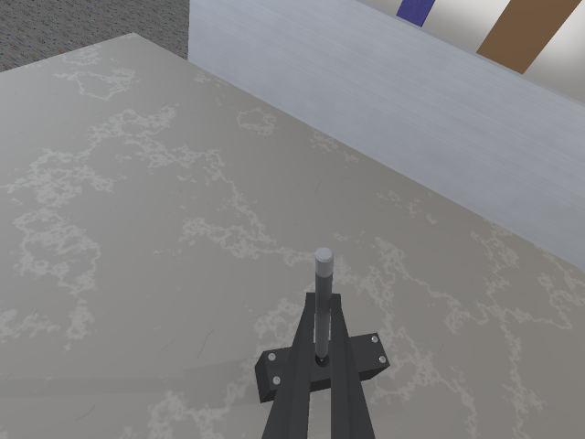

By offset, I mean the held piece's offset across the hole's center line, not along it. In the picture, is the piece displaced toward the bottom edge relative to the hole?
Yes
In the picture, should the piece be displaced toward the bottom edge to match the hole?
No
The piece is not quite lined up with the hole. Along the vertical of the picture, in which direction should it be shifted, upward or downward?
Upward
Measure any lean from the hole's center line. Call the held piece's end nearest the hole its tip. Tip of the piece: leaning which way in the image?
Right
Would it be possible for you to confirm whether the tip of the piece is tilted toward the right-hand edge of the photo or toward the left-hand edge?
It is tilted toward the right-hand edge.
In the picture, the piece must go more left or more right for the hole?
More right
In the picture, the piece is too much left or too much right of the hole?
Too much left
